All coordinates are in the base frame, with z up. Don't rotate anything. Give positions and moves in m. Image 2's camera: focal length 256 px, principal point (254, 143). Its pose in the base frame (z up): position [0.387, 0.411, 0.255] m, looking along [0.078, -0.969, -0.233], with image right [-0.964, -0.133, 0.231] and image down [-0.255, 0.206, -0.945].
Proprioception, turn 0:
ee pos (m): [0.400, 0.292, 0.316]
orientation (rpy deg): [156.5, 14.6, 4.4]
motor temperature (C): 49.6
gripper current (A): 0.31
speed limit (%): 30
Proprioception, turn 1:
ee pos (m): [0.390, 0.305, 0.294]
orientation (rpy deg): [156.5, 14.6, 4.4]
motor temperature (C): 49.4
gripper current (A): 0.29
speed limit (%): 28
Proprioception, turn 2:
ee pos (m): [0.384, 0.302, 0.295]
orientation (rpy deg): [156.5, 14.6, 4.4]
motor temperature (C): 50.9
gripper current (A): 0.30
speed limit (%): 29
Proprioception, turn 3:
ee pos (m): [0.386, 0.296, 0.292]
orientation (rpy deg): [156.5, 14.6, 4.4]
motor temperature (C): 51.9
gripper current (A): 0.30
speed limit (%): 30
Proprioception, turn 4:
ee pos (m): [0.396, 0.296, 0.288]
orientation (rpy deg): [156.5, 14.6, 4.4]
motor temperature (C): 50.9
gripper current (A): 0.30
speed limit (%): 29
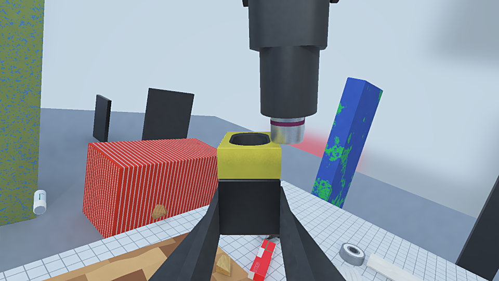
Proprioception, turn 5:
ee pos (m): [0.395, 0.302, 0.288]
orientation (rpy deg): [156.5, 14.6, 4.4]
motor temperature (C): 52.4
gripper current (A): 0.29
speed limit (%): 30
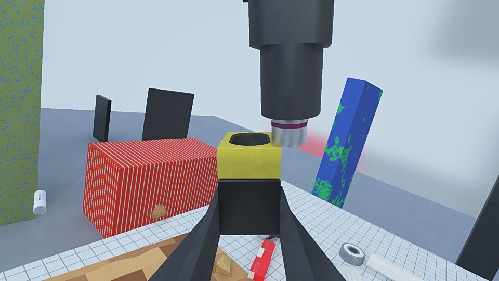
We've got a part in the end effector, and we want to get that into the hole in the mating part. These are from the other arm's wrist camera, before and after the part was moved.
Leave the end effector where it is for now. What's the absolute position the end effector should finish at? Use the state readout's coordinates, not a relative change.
[0.395, 0.302, 0.288]
